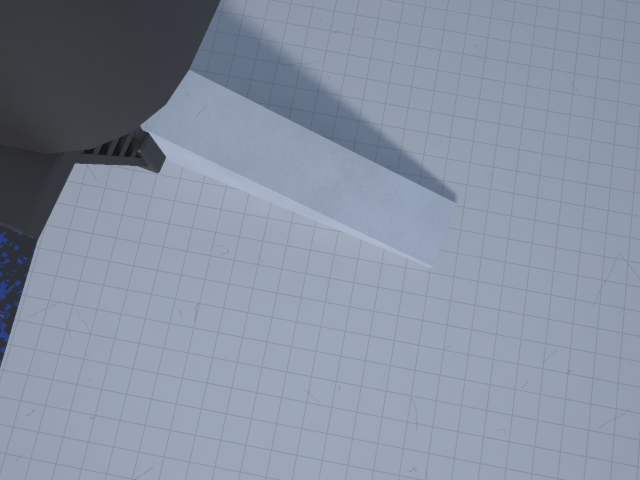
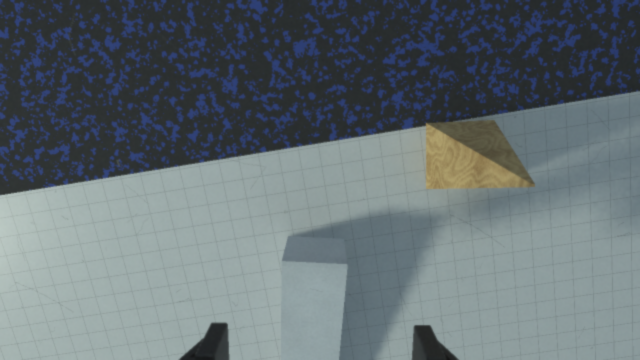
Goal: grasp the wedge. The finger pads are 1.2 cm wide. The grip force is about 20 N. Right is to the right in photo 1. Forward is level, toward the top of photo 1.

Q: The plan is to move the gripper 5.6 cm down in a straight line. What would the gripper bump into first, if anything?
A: Nothing
